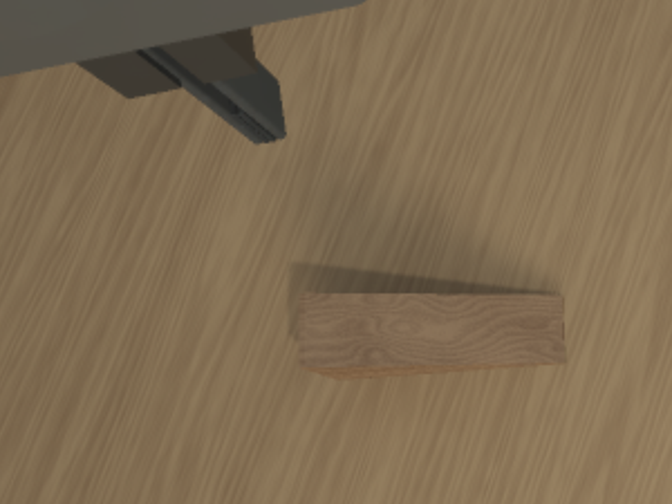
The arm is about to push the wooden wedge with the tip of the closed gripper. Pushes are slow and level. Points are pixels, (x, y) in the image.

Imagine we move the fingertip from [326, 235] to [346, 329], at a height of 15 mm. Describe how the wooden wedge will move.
It slides, and turns counterclockwise by about 20° (seen from above).
